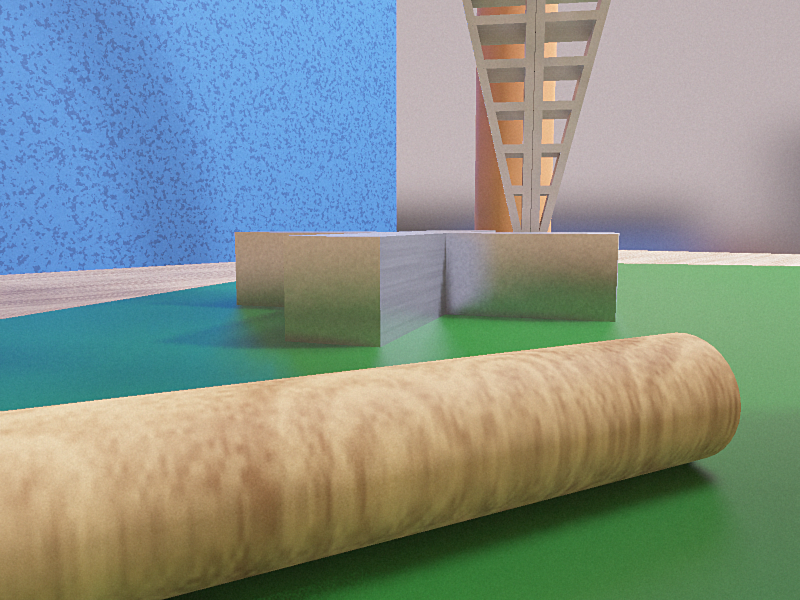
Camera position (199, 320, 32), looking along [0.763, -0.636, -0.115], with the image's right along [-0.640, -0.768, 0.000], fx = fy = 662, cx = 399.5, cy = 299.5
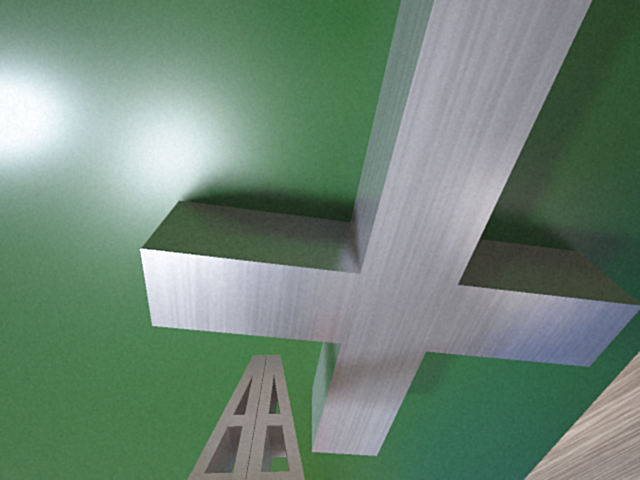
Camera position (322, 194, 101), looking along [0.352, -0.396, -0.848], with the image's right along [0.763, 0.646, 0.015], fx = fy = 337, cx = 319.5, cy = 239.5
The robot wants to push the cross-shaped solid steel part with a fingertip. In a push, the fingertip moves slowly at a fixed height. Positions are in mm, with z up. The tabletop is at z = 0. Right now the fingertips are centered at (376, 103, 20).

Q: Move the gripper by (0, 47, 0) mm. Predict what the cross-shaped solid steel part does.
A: It slides, and turns clockwise by about 10° (seen from above).

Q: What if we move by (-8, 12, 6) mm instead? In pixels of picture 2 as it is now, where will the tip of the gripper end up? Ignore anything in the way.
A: (266, 355)

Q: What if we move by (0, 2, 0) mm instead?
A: (272, 363)

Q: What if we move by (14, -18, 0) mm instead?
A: (271, 403)

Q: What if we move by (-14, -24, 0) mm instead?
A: (200, 384)

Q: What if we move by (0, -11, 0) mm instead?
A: (251, 382)
